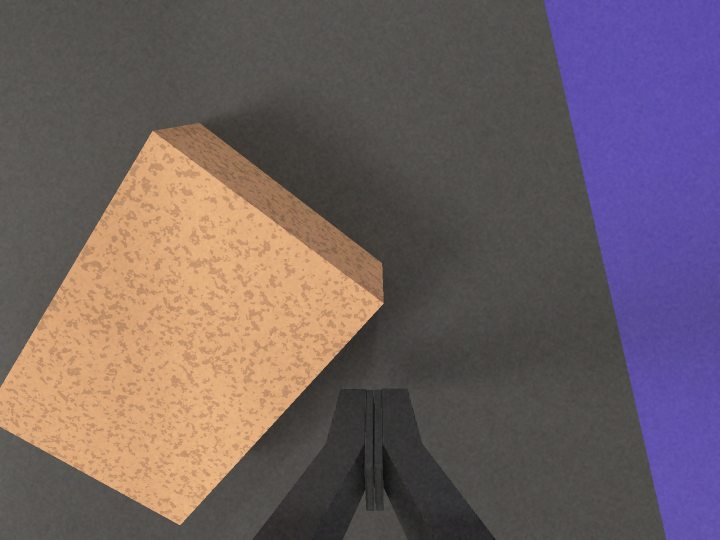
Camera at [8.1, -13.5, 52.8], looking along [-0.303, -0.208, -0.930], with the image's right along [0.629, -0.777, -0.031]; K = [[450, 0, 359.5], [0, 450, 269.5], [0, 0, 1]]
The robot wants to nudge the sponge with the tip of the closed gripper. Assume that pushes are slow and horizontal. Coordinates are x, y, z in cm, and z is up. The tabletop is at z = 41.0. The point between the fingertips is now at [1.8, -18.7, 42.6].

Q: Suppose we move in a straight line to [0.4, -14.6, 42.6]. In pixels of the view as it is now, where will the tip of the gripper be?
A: [225, 359]

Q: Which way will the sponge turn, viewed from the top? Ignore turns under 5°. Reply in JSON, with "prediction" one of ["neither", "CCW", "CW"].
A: {"prediction": "neither"}

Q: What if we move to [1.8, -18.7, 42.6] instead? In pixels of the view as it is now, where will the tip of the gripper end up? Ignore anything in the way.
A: [376, 407]
